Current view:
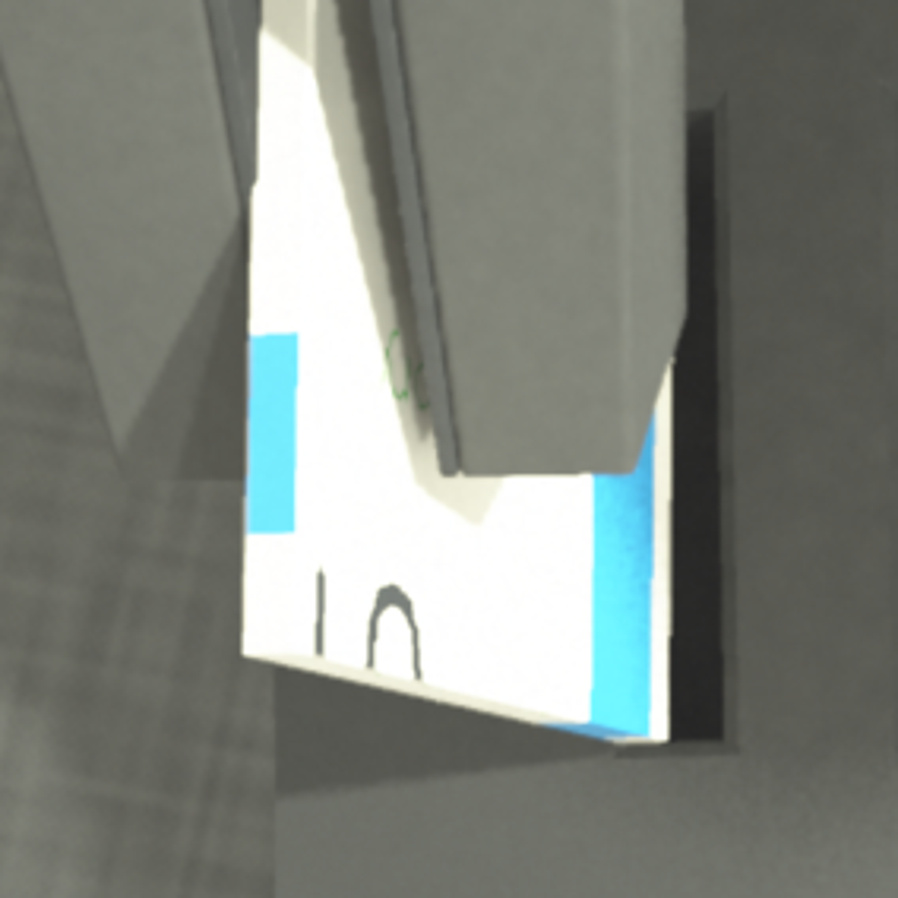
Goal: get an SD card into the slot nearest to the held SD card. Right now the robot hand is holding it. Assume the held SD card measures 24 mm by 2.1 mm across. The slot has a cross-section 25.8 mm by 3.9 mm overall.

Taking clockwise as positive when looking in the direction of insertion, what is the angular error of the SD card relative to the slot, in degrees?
2°

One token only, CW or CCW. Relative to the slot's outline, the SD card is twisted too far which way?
CW

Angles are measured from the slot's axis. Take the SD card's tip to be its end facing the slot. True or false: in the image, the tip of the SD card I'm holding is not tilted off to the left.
True

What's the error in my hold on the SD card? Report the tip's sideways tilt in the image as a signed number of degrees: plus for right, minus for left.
11°

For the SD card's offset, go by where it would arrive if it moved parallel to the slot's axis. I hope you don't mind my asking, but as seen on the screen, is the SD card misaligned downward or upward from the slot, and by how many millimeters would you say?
Downward, 1.1 mm

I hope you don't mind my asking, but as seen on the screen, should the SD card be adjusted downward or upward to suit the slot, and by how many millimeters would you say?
Upward, 1.1 mm
